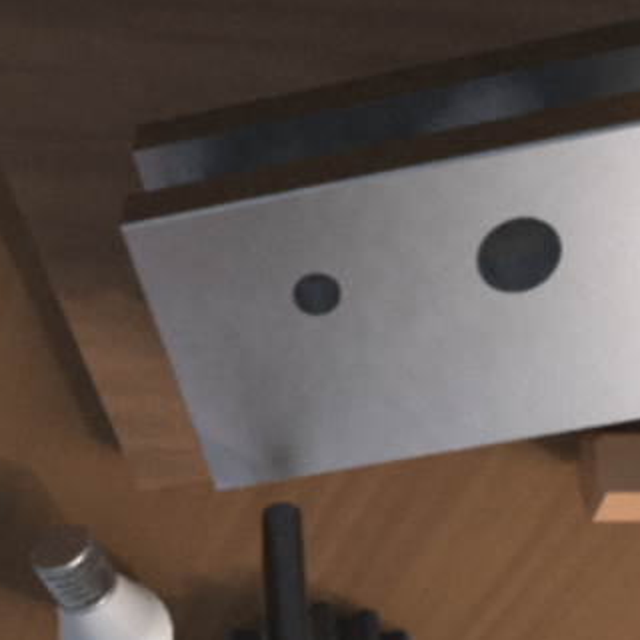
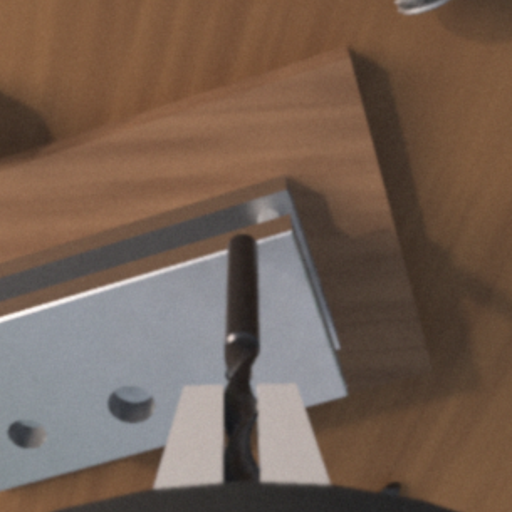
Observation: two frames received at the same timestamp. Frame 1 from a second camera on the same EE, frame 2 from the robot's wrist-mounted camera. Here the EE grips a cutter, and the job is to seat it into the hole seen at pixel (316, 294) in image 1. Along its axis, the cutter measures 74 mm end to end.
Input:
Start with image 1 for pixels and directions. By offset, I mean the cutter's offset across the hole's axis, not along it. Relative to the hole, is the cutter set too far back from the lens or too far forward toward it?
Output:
Too far back from the lens, 32.2 mm.
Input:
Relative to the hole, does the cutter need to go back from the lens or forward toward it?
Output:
Forward toward the lens, 32.2 mm.
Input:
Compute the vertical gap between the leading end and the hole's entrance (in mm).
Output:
4.3 mm
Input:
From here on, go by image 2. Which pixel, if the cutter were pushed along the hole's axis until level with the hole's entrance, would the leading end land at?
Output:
[242, 235]
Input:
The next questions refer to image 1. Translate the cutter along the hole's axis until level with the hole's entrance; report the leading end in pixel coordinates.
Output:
[281, 493]
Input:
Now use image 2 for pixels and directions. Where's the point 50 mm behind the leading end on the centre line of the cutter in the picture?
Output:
[241, 415]
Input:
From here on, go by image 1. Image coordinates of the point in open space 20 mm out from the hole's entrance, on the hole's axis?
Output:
[322, 396]
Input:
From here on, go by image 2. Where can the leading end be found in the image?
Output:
[243, 246]
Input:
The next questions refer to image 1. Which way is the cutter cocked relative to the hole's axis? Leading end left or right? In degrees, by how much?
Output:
Left, 1°
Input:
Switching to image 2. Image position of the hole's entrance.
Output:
[239, 374]
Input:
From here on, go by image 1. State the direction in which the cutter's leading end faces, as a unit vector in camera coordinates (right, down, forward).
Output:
[-0.05, -0.72, 0.69]
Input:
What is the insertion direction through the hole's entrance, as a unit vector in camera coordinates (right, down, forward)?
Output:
[-0.03, -0.73, 0.68]
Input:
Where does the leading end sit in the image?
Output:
[281, 514]
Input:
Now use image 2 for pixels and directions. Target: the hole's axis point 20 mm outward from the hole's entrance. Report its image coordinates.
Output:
[240, 435]
